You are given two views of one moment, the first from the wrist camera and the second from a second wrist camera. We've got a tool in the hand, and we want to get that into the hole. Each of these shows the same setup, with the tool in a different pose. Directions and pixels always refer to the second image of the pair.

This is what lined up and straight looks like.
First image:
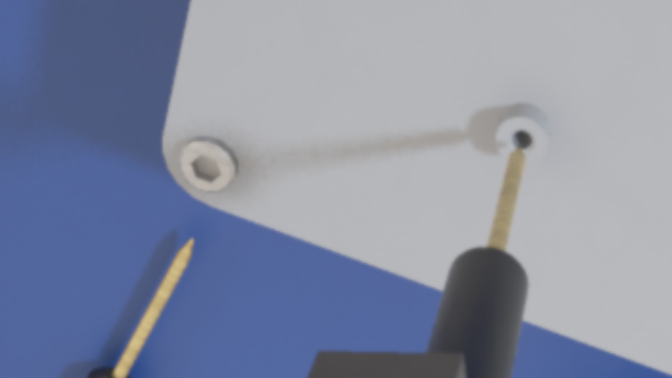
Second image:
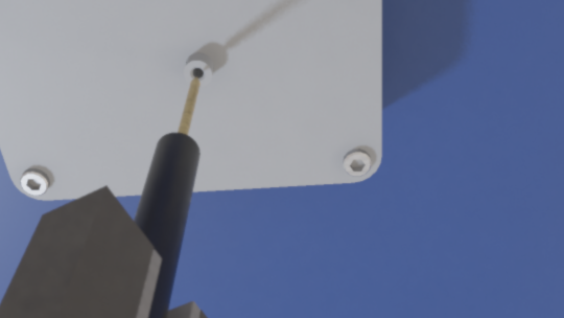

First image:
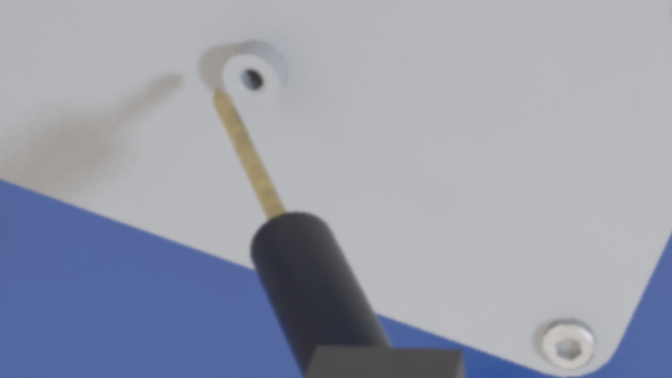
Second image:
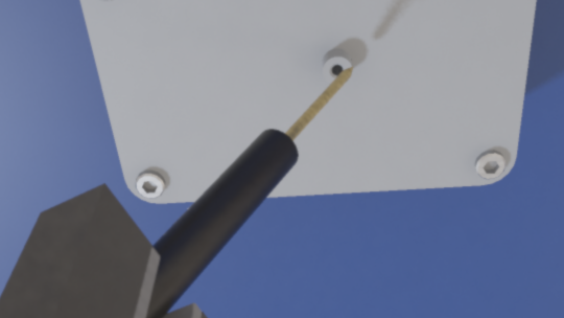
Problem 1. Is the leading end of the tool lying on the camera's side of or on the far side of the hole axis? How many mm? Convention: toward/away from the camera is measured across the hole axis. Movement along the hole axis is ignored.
camera's side, 1.1 mm
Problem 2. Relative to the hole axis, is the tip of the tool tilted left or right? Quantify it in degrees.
right, 27 deg
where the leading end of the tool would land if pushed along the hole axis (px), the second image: (352, 63)
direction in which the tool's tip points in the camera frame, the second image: [0.45, -0.62, 0.64]
